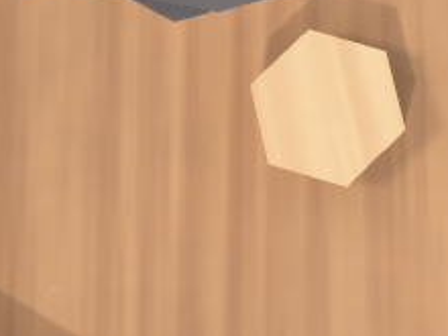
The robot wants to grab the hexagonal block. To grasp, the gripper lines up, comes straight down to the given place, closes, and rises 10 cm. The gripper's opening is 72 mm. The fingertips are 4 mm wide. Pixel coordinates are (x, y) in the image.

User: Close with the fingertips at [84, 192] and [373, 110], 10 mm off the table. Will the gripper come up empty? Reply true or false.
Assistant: true
